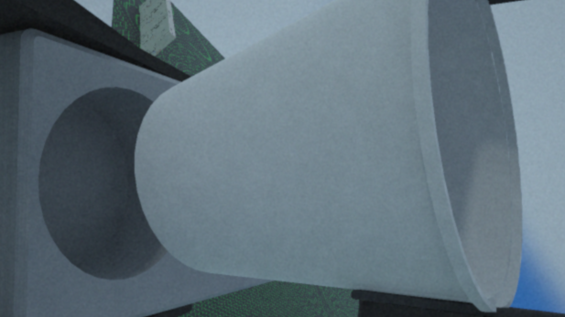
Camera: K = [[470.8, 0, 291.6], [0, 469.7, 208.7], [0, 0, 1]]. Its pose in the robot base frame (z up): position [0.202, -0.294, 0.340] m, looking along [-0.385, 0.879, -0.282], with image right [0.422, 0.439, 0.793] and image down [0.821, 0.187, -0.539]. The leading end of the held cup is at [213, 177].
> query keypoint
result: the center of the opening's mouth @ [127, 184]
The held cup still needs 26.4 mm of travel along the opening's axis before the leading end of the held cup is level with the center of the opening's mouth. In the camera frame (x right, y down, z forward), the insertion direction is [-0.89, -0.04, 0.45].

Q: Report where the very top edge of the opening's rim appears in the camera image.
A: [127, 88]
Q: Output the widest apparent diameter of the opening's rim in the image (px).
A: 193 px
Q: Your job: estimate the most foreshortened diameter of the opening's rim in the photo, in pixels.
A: 149 px
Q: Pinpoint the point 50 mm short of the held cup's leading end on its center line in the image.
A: [387, 145]
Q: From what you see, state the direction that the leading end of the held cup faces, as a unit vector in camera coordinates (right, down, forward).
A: [-0.82, 0.10, 0.56]
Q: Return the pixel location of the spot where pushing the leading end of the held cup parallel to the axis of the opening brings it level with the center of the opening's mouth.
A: [141, 176]
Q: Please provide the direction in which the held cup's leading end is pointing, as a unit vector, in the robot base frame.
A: [-0.48, 0.15, -0.86]
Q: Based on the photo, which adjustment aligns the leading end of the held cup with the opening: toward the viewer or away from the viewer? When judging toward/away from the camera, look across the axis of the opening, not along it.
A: toward
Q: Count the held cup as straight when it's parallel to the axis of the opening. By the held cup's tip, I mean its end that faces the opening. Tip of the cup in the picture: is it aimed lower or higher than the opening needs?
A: lower
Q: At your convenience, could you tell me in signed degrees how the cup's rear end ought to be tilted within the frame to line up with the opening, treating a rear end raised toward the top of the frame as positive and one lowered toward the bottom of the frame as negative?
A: -8°
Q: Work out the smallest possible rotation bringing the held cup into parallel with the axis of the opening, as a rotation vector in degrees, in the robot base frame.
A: [-7, 7, 5]
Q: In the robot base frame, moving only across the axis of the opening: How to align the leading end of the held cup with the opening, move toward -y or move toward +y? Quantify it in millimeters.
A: -y, 4.7 mm
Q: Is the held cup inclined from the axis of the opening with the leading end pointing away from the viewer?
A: yes
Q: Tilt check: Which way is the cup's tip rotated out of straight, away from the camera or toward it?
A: The tip is rotated 7° away from the camera.
